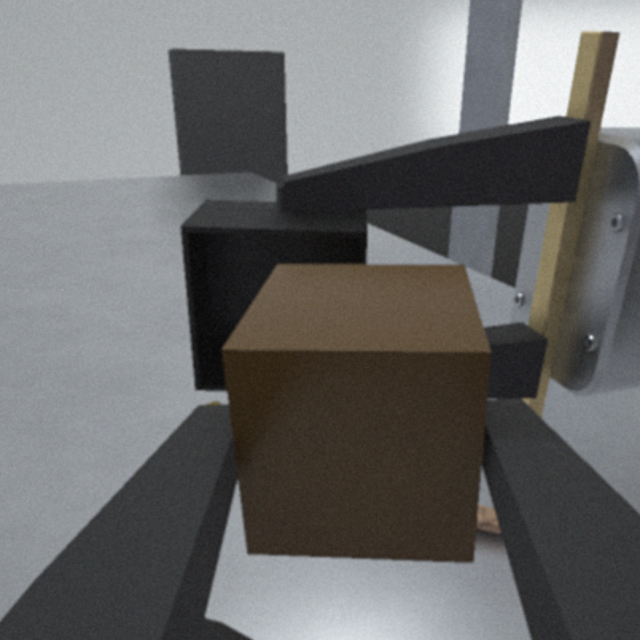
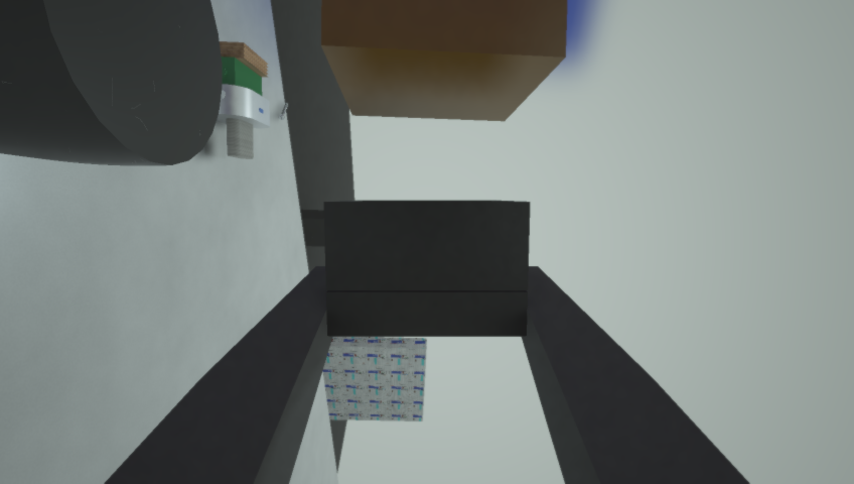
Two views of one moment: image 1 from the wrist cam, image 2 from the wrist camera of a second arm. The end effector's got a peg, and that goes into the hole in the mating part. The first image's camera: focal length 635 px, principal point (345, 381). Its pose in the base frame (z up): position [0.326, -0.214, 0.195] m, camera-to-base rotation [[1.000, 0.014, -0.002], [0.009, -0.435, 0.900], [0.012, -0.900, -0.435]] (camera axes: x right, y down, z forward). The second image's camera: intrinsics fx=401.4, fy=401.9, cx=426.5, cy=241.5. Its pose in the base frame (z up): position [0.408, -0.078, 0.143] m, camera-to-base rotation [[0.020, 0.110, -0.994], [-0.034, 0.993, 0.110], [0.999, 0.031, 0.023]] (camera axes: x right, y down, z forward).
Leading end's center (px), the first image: (370, 350)
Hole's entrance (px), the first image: (276, 316)
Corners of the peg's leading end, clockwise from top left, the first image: (277, 264), (464, 264), (455, 427), (289, 424)
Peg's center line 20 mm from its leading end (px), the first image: (364, 396)
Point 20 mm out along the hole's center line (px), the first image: (265, 353)
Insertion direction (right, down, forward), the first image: [0.01, -0.47, 0.89]
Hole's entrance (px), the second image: (426, 200)
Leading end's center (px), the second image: (435, 92)
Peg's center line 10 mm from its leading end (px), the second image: (436, 38)
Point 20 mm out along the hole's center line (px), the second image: (426, 116)
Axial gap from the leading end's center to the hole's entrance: 20.1 mm
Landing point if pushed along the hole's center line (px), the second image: (435, 201)
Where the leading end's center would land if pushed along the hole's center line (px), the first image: (368, 313)

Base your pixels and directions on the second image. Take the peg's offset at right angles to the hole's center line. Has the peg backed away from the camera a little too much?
No

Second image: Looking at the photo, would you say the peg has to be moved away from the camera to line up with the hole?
Yes

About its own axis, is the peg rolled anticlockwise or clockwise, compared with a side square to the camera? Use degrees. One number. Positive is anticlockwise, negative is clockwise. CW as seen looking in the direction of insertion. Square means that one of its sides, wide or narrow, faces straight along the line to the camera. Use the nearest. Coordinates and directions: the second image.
4

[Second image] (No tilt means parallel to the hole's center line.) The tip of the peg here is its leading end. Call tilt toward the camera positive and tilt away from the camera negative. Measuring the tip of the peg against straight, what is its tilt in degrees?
+4°

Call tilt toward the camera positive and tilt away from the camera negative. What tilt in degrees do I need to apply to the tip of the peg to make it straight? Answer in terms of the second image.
-4°

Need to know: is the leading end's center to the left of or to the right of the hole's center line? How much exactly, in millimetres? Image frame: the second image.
1.8 mm right

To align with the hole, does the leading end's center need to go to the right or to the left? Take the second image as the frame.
Left

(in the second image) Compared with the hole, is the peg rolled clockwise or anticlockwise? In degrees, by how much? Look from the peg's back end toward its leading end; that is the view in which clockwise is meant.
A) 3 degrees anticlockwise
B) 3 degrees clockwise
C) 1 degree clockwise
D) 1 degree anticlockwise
A

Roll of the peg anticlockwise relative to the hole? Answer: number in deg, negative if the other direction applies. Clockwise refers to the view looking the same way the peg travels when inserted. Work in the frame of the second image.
3
